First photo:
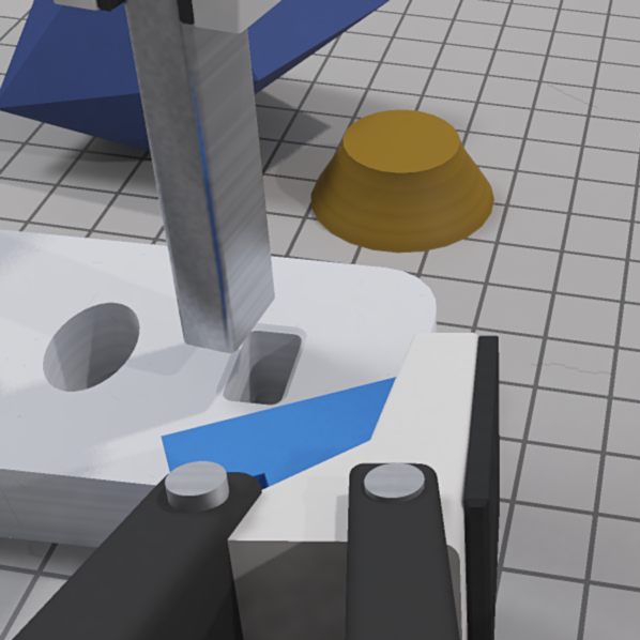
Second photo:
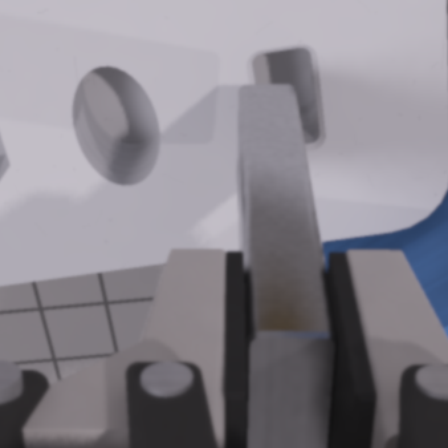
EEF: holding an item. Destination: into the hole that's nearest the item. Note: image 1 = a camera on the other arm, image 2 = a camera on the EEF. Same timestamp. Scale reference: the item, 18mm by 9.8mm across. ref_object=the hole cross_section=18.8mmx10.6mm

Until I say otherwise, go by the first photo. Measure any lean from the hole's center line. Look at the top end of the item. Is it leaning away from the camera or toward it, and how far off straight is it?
Away from the camera, 3 degrees

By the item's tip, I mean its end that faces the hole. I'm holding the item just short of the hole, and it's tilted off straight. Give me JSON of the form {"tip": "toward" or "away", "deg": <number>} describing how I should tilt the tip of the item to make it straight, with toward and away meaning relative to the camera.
{"tip": "away", "deg": 3}

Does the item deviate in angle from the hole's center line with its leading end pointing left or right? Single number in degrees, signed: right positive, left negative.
-1

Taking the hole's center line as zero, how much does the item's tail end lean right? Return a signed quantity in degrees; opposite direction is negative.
1

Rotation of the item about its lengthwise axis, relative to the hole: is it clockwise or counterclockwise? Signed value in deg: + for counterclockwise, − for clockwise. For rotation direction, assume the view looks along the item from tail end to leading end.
-9

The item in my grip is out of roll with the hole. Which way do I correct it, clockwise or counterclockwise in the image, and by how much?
Counterclockwise, by 9°.

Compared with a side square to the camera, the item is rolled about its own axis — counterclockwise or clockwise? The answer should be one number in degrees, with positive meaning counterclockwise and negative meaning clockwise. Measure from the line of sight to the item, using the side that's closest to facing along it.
-30
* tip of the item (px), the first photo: (231, 320)
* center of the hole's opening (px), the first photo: (262, 362)
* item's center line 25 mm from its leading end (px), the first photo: (213, 195)
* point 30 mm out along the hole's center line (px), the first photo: (243, 227)
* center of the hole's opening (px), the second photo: (287, 102)
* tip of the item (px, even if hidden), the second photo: (265, 133)
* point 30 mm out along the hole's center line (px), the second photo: (298, 184)
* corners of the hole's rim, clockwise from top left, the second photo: (250, 57), (310, 47), (321, 144), (264, 152)
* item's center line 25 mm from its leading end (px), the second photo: (271, 199)
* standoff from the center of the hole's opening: 10 mm
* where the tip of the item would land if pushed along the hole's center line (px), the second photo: (263, 108)
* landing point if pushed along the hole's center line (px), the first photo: (238, 362)

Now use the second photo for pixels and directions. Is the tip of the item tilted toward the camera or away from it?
away

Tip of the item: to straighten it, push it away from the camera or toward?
Toward
